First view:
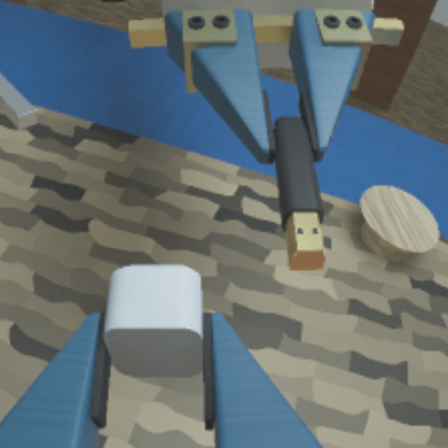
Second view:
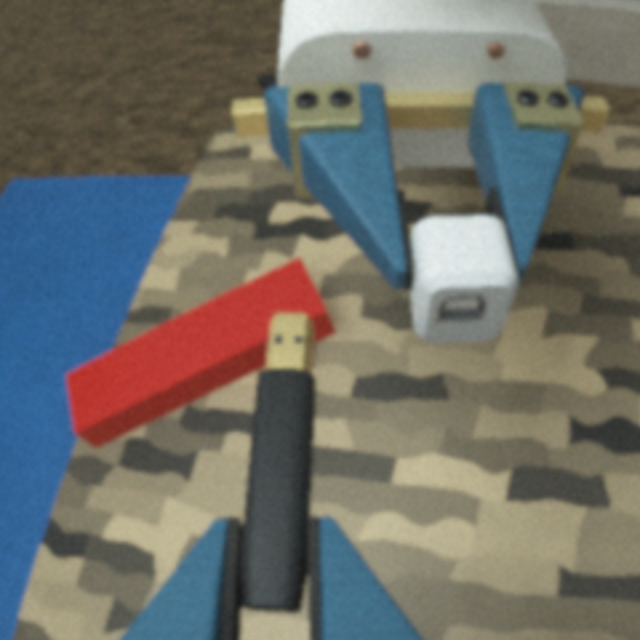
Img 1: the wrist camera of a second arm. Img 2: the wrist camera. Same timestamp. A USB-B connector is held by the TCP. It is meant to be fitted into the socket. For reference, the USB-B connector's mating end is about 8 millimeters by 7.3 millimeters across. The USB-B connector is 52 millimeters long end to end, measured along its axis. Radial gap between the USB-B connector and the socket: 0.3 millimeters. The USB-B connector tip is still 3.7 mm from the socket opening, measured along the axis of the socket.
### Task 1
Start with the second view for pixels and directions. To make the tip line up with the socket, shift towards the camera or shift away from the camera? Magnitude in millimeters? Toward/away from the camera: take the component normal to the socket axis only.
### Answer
Away, 5.0 mm
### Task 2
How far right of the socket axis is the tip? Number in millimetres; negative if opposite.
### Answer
-32.6
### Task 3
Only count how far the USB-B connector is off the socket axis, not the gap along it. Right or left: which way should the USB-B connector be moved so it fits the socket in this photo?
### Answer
right
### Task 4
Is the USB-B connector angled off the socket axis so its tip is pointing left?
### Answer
No
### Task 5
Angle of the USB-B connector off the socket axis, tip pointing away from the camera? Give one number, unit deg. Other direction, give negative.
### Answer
0
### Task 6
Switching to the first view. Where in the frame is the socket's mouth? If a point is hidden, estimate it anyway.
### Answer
(162, 285)
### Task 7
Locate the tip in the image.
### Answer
(308, 260)
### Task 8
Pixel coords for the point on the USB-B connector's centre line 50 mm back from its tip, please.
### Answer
(288, 130)
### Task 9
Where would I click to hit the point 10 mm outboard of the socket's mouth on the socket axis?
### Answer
(164, 250)
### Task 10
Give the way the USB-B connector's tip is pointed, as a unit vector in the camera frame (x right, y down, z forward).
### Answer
[-0.03, 0.69, -0.73]
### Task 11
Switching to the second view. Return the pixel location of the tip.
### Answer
(292, 323)
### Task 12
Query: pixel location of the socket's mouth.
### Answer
(462, 308)
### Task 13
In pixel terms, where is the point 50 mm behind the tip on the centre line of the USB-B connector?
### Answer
(272, 598)
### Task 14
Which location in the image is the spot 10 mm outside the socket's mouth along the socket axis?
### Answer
(469, 352)
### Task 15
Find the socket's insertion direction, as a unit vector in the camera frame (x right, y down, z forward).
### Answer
[-0.04, -0.85, 0.52]
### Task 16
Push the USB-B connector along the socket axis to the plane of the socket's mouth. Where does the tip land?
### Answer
(292, 307)
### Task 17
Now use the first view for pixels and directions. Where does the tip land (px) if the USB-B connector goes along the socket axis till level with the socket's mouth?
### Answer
(310, 274)
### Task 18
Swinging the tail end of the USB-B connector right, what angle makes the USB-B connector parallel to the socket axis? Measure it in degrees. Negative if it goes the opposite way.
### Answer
-4
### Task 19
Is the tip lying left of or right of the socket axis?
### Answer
Right
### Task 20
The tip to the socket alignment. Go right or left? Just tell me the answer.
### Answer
Left
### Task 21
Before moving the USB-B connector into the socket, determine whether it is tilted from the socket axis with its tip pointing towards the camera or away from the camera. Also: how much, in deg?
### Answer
Towards, 1 degree
